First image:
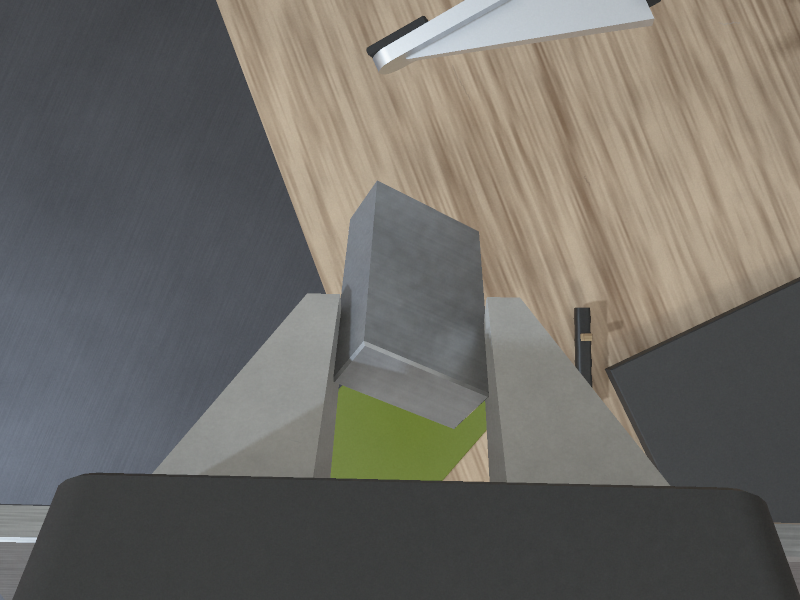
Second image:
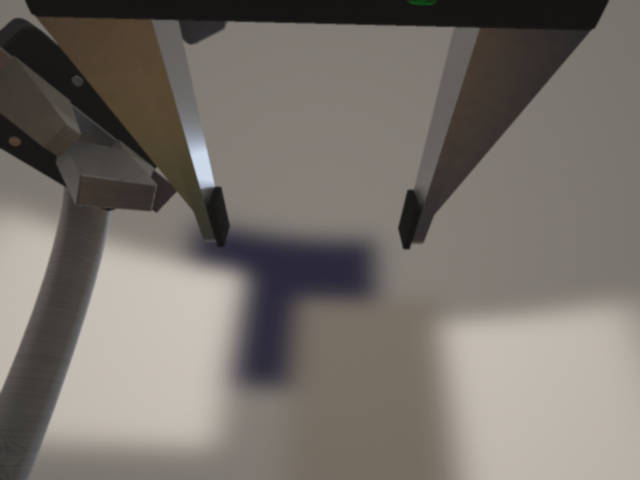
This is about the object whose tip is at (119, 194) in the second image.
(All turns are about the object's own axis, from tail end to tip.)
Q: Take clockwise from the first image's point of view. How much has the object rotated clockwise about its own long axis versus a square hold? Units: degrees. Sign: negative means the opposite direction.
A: +31

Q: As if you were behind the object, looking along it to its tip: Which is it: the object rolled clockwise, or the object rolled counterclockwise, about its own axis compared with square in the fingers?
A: clockwise

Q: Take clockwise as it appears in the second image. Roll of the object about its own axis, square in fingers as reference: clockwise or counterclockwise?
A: counterclockwise

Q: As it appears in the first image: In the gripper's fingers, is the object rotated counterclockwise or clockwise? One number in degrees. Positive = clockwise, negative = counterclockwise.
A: +31
